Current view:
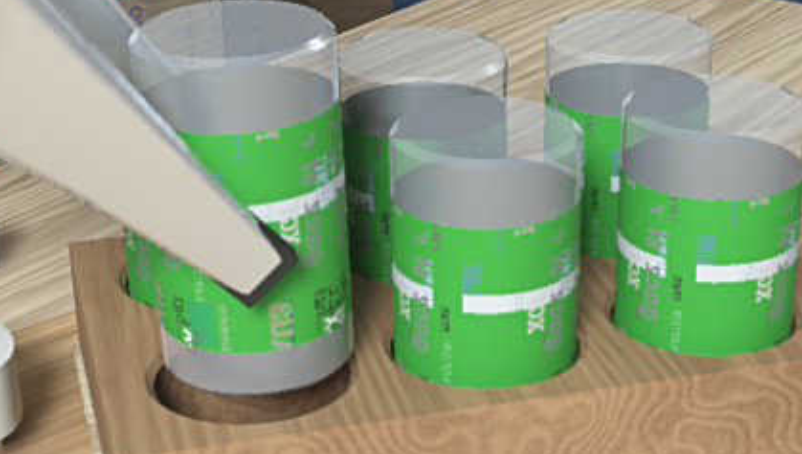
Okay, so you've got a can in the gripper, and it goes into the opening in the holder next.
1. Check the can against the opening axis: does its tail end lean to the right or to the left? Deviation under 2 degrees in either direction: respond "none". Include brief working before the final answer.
Bottom at (259, 353)
50 mm back along its center line: (244, 179)
If it were straight, that would be at (249, 178)
The difference has a component of 4.2 px to the left
At about 3.99 px/mm, that's 4.2 / 3.99 = 1.1 mm
Its tail end leans asin(1.1 / 50) = 1° that way, so its bottom points to the right
=> none
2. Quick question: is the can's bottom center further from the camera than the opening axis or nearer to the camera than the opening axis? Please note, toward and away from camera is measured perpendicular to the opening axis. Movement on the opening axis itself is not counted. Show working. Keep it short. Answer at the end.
Bottom at (259, 353), opening at (252, 371)
Gap along the axis ≈ 2.9 mm
Pushed straight in, it lands at (260, 363)
Its miss has a component of 7.3 px further from the camera
Scale that way ≈ 1.78 px/mm
Offset = 7.3 / 1.78 = 4.1 mm
=> further
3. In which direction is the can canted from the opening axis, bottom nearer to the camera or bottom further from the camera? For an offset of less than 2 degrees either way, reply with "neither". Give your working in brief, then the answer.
If it were straight, the can would be seen about 62° from end-on
It's seen about 62° from end-on
Its tail end leans 62 - 62 = 0°
=> neither
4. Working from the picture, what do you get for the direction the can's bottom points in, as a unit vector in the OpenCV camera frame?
[0.02, 0.89, 0.45]
